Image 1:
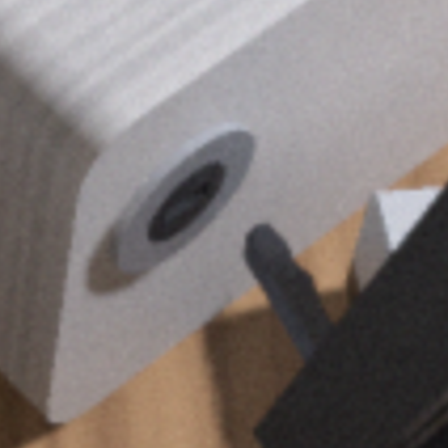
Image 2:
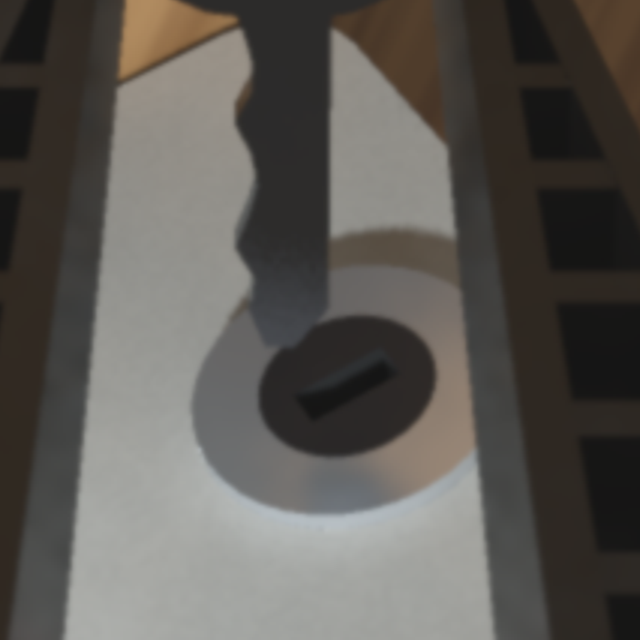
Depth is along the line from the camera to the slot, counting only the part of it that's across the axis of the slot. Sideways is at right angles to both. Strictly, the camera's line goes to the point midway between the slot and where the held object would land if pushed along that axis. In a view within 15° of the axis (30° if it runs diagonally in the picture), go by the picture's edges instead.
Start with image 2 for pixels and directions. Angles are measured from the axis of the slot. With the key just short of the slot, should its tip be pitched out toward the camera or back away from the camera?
Back away from the camera
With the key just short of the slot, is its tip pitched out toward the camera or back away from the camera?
Out toward the camera
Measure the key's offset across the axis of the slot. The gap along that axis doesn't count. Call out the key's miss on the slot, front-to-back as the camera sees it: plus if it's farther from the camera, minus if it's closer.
-1.0 mm
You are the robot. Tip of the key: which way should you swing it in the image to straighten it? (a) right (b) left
a
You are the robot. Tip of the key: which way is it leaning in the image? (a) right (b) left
b
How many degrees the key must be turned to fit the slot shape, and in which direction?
26° counterclockwise
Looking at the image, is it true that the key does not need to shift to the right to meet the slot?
No
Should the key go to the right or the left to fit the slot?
It should go to the right.
